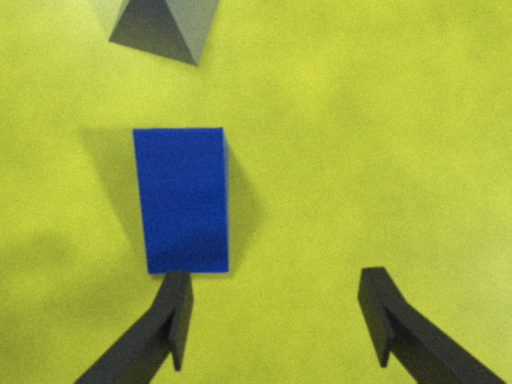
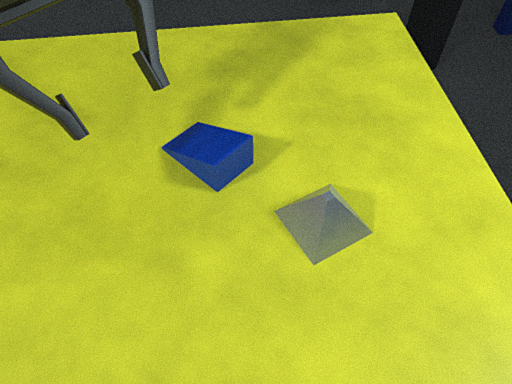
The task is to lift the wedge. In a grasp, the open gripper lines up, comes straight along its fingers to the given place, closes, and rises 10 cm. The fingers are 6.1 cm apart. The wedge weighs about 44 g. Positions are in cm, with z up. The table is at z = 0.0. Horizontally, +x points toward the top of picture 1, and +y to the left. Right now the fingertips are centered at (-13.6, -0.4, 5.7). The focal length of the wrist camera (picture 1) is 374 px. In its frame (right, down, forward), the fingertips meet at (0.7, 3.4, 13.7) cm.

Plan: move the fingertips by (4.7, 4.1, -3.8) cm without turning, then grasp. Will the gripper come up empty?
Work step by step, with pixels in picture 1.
Open fingertips: (123, 174) and (249, 172)
Their height above the table: 1.9 cm
Way in: clear.
The fingers overlap it by 0.6 cm from their tips.
Width at the pads: 4.1 cm
Once gripped, the pads press on it head-on.
Weight: about 44 g
Center of mass: (185, 187)
The pads can hold that.
Answer: No

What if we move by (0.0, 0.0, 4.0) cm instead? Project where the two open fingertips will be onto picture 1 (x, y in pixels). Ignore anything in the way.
(166, 305) and (400, 301)

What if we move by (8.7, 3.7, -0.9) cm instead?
(110, 70) and (256, 67)
